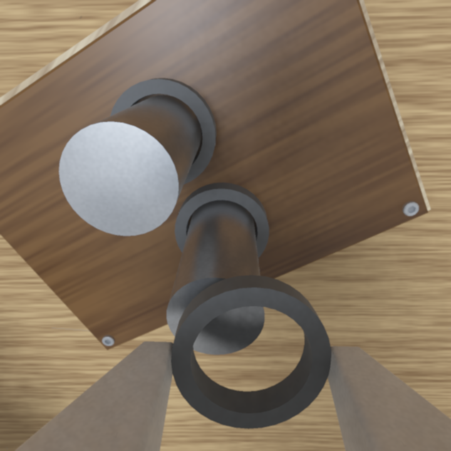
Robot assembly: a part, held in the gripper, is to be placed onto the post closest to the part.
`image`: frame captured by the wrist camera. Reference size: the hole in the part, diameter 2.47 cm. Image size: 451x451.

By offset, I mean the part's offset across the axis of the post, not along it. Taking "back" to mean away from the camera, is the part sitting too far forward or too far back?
too far back
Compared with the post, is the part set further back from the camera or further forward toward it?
Further back
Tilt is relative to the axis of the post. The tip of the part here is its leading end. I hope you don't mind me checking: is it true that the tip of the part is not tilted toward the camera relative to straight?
Yes
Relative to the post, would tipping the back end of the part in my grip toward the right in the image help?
No
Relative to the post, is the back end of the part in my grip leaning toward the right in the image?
Yes
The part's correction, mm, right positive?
-7.6 mm
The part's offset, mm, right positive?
7.6 mm
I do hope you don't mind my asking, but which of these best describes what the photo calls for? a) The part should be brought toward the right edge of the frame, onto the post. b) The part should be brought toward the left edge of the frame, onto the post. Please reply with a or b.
b
